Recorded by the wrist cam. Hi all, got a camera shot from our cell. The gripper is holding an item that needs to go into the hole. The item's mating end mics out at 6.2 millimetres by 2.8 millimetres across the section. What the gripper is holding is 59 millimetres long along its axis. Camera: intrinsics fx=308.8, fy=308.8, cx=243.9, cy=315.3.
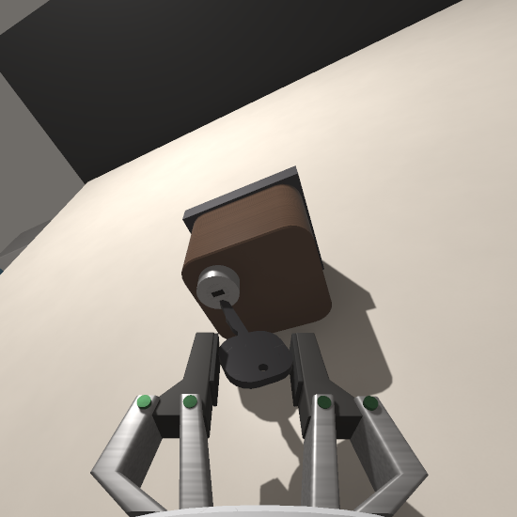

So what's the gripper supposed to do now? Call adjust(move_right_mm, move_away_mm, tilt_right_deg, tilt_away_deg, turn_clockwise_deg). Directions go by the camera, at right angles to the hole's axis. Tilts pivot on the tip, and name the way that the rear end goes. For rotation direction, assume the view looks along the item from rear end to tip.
adjust(-2.2, -3.2, -20, 12, -22)
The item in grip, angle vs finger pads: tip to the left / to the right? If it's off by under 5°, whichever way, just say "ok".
Left
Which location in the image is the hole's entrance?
(218, 293)
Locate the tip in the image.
(221, 302)
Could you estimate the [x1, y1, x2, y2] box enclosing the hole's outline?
[210, 289, 225, 297]
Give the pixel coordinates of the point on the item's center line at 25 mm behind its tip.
(238, 329)
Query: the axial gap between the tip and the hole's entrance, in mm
3.3
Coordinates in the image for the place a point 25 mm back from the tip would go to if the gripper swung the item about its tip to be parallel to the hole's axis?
(218, 338)
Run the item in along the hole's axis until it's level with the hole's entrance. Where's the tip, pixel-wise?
(221, 298)
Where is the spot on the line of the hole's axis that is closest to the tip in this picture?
(217, 297)
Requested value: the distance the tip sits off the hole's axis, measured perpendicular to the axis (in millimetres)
3.9
